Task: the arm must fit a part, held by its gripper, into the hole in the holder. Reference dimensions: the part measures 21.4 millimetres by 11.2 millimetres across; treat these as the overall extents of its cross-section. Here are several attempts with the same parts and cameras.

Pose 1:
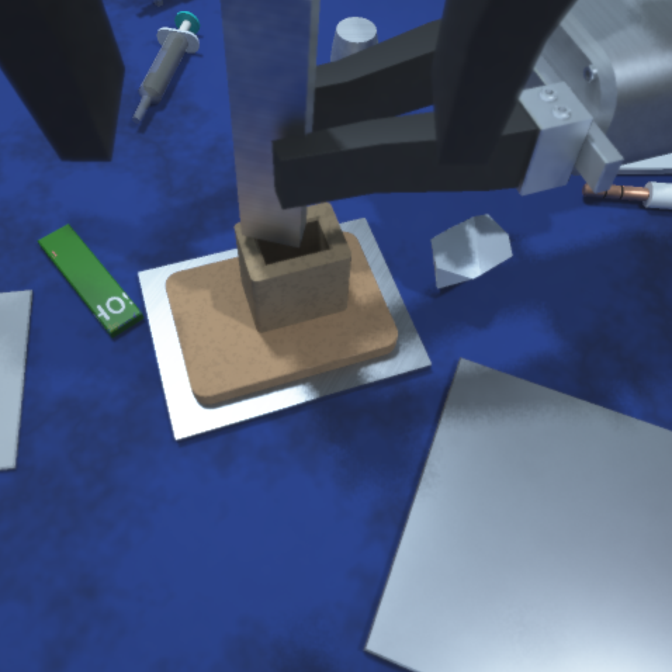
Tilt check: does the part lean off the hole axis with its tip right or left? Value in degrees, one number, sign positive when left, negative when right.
1.4

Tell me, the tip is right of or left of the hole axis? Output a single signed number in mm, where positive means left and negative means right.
6

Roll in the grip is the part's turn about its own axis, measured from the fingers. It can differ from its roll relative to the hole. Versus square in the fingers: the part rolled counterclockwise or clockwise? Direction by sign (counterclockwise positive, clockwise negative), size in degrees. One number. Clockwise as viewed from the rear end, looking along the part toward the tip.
-30.2

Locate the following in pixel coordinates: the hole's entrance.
(292, 240)

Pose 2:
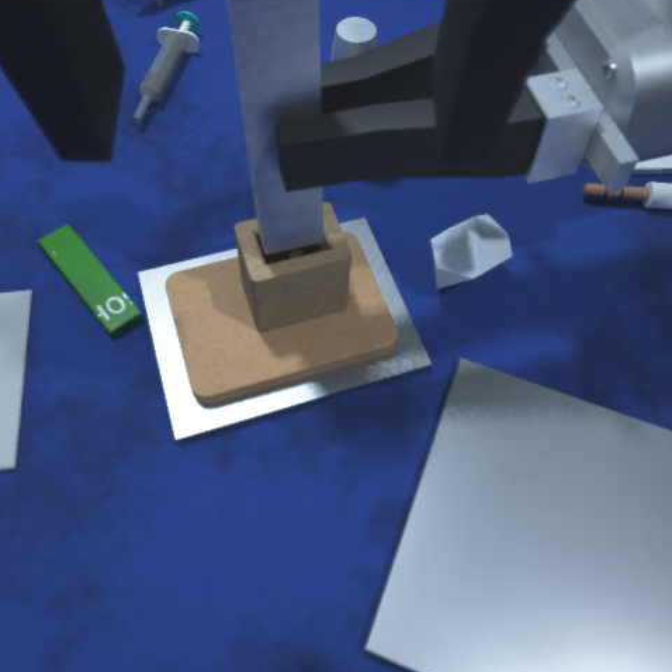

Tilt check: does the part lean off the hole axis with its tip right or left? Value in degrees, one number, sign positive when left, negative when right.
-1.8

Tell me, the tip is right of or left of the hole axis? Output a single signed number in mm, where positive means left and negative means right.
1

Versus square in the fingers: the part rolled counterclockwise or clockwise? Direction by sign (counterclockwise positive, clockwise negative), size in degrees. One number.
0.0

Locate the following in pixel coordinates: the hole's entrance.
(292, 240)

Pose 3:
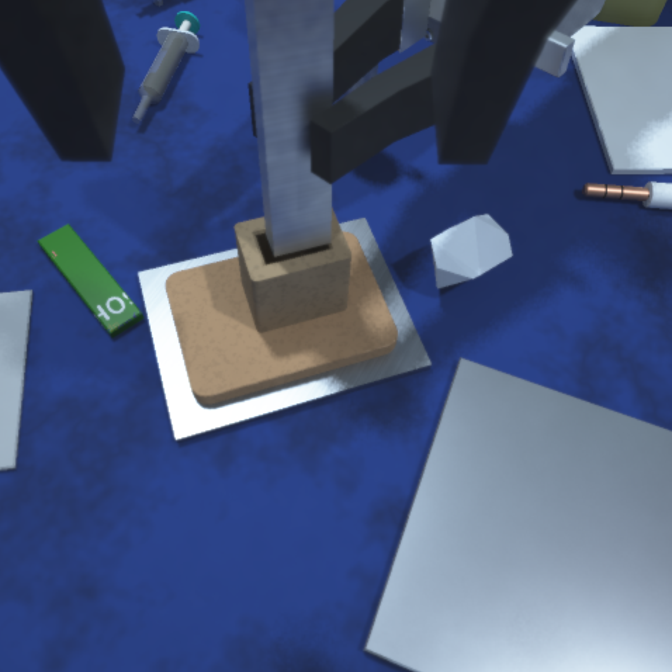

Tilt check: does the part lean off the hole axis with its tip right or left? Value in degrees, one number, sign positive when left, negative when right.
-1.0

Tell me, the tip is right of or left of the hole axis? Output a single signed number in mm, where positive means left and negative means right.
-2

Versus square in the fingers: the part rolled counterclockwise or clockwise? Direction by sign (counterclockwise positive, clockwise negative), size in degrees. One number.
-29.3

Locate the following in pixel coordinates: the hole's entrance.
(292, 240)

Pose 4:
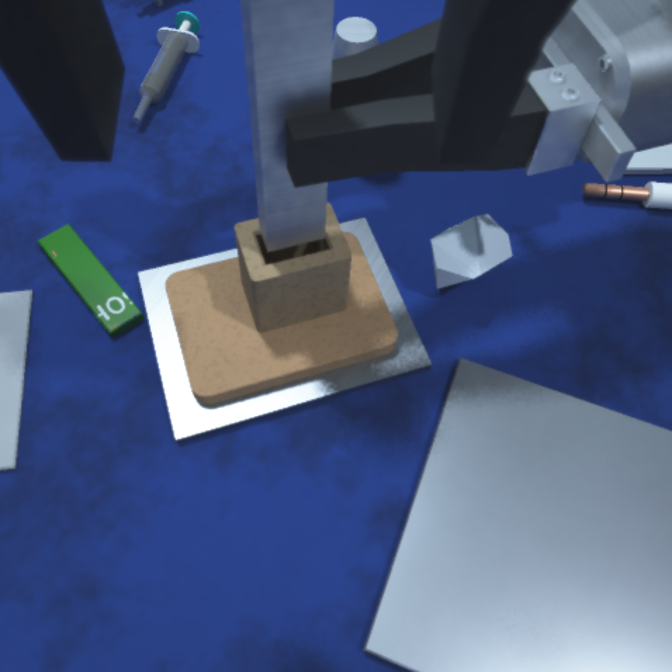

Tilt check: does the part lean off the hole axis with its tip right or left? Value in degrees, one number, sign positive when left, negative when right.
0.0

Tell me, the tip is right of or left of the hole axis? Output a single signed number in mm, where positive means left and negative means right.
0

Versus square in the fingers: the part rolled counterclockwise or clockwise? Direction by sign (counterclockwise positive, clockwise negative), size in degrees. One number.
0.0

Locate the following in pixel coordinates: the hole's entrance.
(292, 240)

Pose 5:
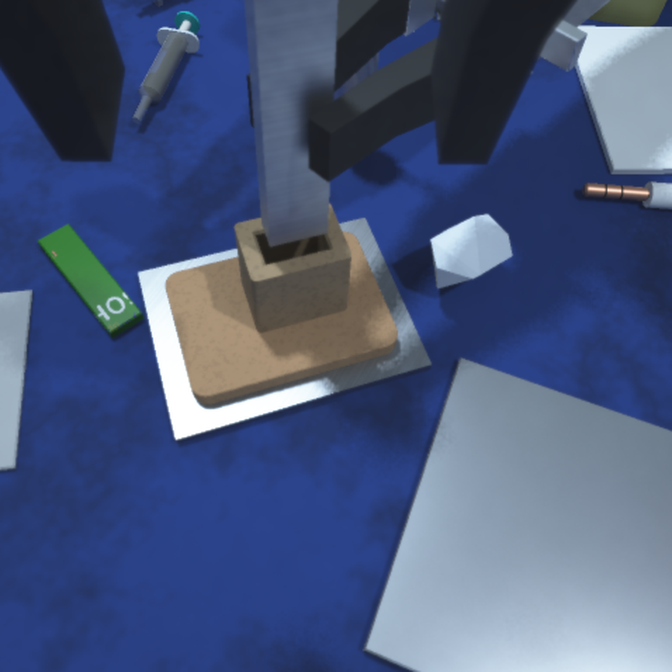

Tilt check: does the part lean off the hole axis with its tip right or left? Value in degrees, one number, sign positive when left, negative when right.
0.1

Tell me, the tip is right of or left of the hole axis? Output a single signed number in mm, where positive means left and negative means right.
-1

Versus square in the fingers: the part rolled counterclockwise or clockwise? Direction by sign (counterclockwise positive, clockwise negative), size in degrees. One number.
-28.3

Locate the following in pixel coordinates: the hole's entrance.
(292, 240)

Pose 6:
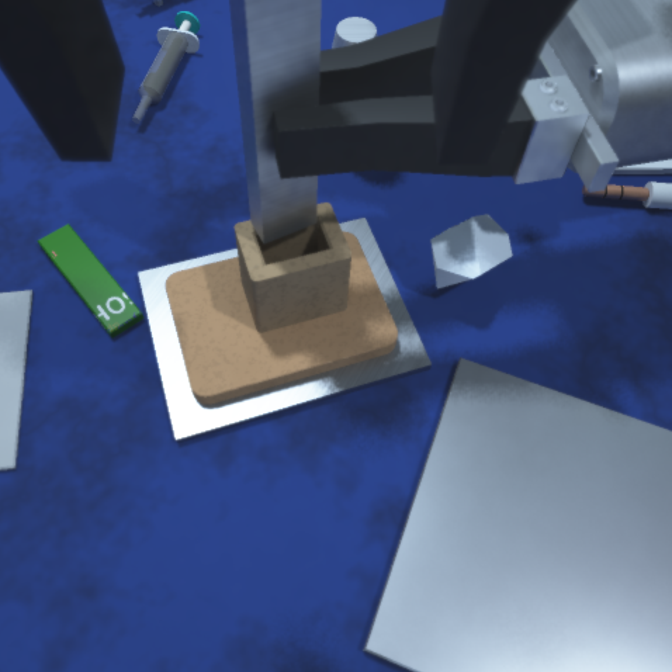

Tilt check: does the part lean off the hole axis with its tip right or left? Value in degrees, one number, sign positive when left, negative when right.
0.0

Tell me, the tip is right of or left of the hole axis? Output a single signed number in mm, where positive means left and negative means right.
3

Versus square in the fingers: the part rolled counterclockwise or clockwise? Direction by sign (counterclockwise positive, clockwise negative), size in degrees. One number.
15.4

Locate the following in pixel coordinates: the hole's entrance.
(292, 240)
